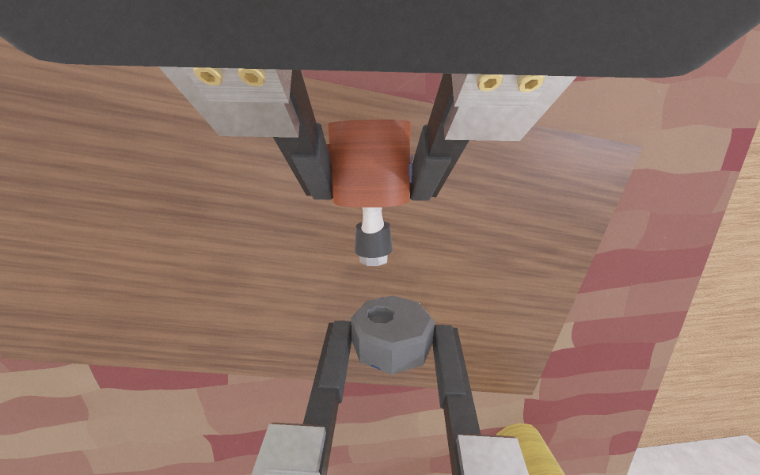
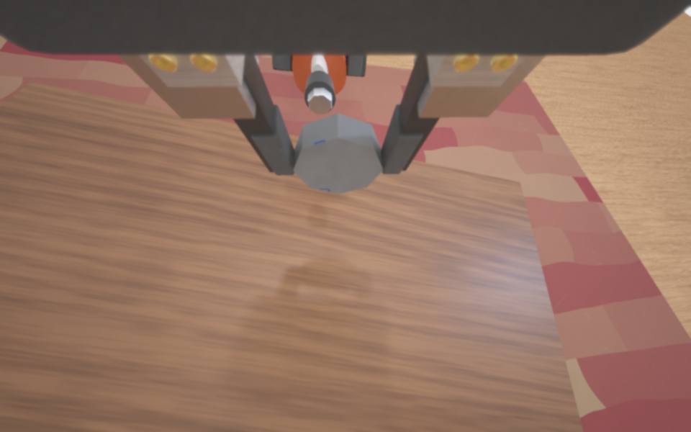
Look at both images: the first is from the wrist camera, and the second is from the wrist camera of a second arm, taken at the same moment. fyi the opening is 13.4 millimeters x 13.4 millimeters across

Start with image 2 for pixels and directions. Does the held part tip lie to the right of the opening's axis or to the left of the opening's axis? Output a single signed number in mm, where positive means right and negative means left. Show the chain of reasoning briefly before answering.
Tip at [320, 105], opening at [325, 146]
Gap along the axis ≈ 30.4 mm
Pushed straight in, it lands at [319, 146]
Its miss has a component of 6.9 px left
Scale that way ≈ 1.96 px/mm
Offset = 6.9 / 1.96 = 3.5 mm
Final answer: -3.5

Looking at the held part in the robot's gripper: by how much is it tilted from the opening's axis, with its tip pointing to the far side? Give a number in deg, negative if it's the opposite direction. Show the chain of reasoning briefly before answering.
Tip at [320, 105]
30 mm back along its center line: [319, 73]
If it were straight, that would be at [321, 71]
The difference has a component of 2.0 px to the far side
At about 1.54 px/mm, that's 2.0 / 1.54 = 1.3 mm
Its tail end leans asin(1.3 / 30) = 2° that way, so its tip points to the near side
Final answer: -2

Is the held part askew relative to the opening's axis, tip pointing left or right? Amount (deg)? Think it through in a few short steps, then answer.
Tip at [320, 105]
30 mm back along its center line: [319, 73]
If it were straight, that would be at [321, 71]
The difference has a component of 1.3 px left
At about 1.62 px/mm, that's 1.3 / 1.62 = 0.8 mm
Its tail end leans asin(0.8 / 30) = 2° that way, so its tip points right
Final answer: Right, 2°
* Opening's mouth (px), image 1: [380, 314]
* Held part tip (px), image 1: [373, 260]
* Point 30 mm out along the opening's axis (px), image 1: [381, 261]
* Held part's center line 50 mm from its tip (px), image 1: [370, 151]
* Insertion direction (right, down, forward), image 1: [-0.01, 0.94, 0.35]
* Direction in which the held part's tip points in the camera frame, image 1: [0.02, 0.95, 0.31]
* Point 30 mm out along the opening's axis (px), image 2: [326, 105]
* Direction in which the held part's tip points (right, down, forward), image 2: [0.06, 0.88, -0.48]
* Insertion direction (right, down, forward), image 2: [0.03, 0.90, -0.44]
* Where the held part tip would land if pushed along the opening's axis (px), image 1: [373, 313]

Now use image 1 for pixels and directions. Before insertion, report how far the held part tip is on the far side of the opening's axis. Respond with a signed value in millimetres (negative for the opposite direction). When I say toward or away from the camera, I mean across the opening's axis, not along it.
0.3
